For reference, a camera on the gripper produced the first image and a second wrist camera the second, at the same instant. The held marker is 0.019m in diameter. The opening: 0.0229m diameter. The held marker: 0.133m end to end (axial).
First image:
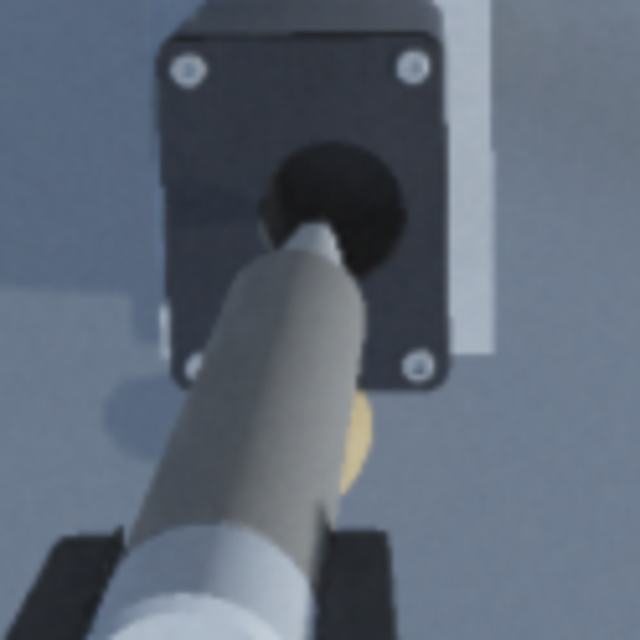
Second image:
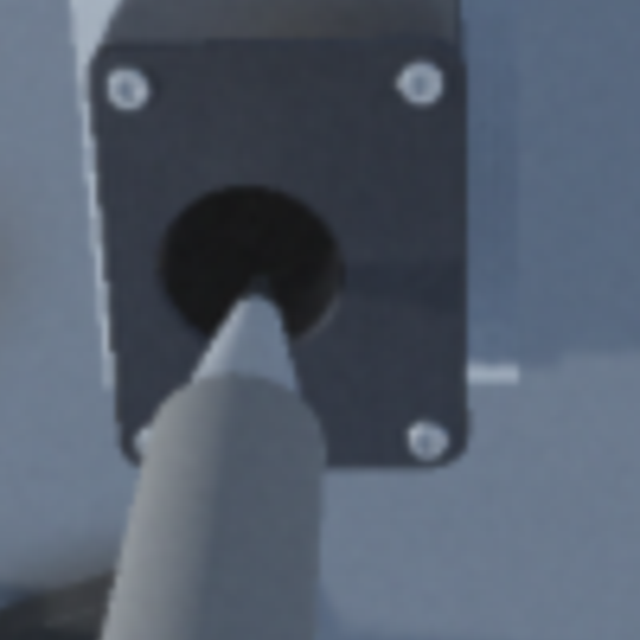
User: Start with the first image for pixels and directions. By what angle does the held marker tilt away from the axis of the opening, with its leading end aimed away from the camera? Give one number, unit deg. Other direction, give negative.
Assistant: -1
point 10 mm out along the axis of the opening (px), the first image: [328, 232]
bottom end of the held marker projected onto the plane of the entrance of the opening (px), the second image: [262, 272]
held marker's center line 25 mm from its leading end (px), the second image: [248, 369]
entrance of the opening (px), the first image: [332, 214]
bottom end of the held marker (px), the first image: [321, 220]
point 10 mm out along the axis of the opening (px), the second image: [244, 306]
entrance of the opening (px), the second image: [250, 273]
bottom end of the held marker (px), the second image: [261, 282]
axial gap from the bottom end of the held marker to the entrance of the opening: 3 mm
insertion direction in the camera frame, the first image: [0.02, -0.18, 0.98]
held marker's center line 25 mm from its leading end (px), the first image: [307, 269]
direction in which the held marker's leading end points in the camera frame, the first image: [0.04, -0.20, 0.98]

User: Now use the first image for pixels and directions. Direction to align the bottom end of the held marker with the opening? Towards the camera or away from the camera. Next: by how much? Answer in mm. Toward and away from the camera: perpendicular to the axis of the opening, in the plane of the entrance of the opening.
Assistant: 0 mm
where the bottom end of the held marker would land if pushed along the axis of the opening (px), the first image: [322, 214]

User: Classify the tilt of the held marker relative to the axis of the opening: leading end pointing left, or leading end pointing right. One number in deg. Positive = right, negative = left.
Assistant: 1

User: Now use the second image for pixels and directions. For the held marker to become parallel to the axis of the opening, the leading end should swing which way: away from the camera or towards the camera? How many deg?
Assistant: 1° towards

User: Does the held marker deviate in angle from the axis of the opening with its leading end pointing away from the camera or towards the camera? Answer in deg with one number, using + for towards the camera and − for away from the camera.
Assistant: -1
